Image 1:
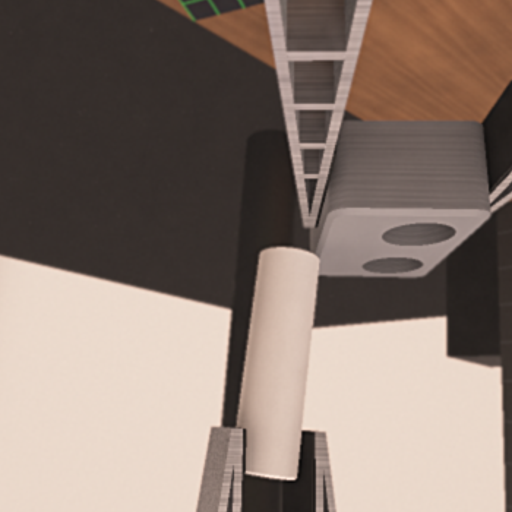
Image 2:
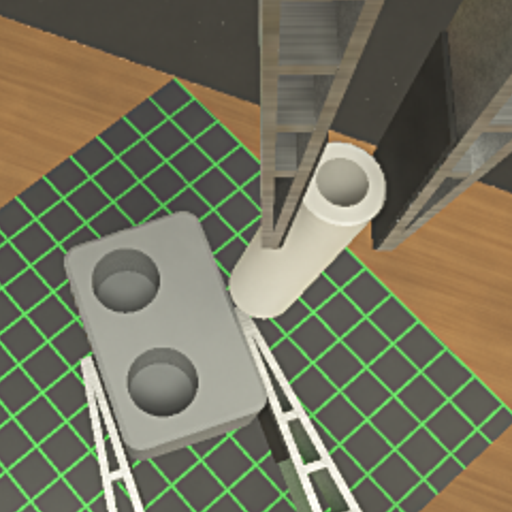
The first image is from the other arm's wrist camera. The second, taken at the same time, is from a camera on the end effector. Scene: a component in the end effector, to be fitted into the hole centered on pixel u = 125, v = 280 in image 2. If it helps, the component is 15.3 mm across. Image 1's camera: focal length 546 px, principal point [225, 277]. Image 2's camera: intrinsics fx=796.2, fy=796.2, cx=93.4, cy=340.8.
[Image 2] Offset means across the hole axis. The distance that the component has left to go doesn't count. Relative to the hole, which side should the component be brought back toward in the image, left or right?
Left

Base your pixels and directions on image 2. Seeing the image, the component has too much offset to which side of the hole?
The right

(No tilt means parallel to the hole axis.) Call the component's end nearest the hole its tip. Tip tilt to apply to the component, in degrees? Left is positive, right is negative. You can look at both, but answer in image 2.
-6.2°

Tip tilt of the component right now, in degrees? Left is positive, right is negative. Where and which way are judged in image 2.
+6.2°

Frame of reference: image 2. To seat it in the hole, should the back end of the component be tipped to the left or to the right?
left
